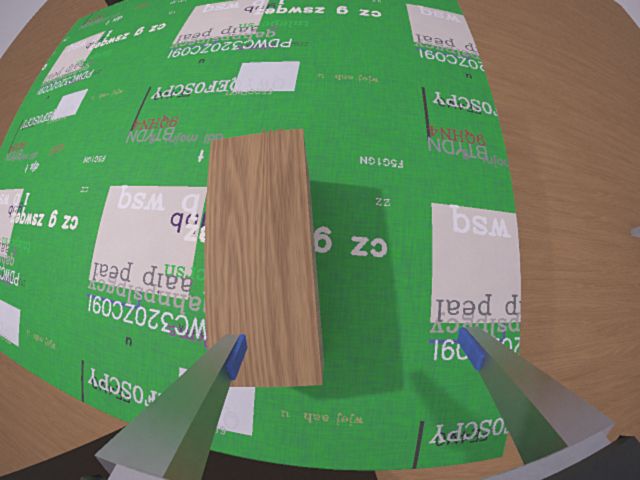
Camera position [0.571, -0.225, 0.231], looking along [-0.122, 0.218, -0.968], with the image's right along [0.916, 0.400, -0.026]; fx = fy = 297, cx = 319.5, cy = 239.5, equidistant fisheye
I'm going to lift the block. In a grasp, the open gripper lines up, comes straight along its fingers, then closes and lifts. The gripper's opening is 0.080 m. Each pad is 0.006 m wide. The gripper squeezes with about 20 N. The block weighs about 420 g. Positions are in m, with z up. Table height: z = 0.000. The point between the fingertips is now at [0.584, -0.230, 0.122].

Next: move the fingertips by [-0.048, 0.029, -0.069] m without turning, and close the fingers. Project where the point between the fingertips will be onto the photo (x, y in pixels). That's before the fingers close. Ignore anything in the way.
[291, 255]

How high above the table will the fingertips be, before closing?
0.052 m

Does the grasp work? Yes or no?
No

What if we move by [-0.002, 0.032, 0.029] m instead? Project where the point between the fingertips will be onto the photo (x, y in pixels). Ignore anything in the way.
[402, 239]

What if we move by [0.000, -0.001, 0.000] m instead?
[354, 344]

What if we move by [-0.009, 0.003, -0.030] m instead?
[333, 322]

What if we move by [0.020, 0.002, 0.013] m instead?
[416, 361]
